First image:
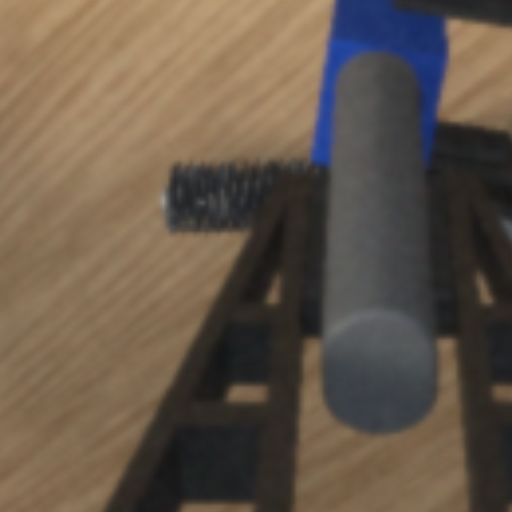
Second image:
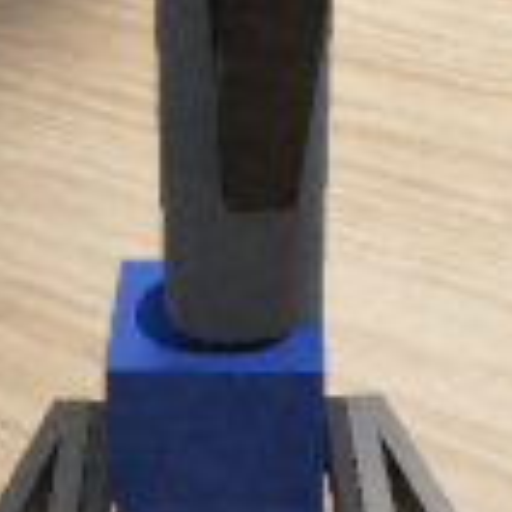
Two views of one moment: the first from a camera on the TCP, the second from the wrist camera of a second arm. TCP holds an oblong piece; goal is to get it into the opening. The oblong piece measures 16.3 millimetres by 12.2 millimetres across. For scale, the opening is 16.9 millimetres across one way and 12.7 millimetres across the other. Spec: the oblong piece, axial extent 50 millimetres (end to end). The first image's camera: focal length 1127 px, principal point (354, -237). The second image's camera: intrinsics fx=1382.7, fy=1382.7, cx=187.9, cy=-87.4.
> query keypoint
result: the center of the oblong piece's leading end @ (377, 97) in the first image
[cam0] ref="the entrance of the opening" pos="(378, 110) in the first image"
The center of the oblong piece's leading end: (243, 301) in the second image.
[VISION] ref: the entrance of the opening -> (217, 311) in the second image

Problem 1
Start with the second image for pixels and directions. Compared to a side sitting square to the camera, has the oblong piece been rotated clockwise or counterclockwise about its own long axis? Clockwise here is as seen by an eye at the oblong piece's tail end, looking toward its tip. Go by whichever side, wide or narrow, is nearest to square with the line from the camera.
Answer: counterclockwise
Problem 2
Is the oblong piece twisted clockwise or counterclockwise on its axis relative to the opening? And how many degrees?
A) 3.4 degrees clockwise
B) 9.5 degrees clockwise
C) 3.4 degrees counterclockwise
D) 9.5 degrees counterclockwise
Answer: D
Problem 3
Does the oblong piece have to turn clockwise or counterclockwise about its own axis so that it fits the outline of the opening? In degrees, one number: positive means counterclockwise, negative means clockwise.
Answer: -9.5
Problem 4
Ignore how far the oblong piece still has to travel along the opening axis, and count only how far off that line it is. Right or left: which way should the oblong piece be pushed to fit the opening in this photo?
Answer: It should be pushed to the left.
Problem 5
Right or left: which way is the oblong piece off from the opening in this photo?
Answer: It's off to the right.
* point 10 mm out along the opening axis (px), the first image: (375, 153)
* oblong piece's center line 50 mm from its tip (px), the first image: (379, 374)
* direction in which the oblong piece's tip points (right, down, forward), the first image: [0.01, -0.29, 0.96]
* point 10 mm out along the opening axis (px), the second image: (214, 230)
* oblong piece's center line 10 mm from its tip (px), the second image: (243, 222)
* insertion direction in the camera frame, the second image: [0.03, 0.92, 0.39]
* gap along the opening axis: 1 mm
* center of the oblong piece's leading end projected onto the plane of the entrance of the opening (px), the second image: (243, 308)
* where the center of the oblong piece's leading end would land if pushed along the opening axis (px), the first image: (377, 94)
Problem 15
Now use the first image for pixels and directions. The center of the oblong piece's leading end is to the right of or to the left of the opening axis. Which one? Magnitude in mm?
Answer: 0 mm
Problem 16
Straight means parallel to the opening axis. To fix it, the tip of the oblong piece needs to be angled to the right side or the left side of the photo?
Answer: It needs to be angled to the right side.
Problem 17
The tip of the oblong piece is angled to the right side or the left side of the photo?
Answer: It is angled to the left side.
